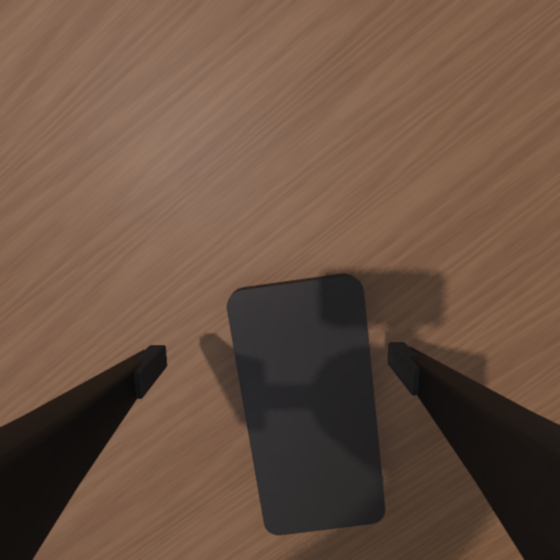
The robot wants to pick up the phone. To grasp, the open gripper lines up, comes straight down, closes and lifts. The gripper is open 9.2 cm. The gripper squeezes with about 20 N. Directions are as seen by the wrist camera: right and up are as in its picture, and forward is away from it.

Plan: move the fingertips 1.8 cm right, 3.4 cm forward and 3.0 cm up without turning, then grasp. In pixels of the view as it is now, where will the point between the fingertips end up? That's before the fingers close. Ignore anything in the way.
[311, 282]

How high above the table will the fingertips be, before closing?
0.7 cm

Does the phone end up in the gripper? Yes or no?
No
